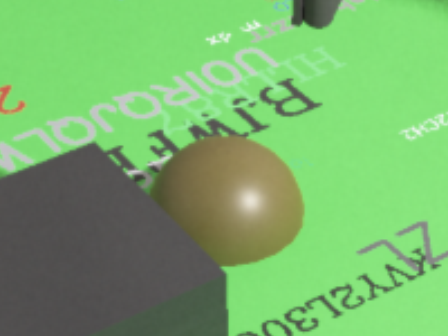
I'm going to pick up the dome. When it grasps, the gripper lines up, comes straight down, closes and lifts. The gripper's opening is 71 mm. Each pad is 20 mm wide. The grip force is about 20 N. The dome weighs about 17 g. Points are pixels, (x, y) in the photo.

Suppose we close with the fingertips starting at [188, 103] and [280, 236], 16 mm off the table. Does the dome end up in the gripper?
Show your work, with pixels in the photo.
Way in: clear.
The fingers overlap it by 8 mm from their tips.
They meet a corner or a slope.
That's too steep for friction to hold.
Answer: No.
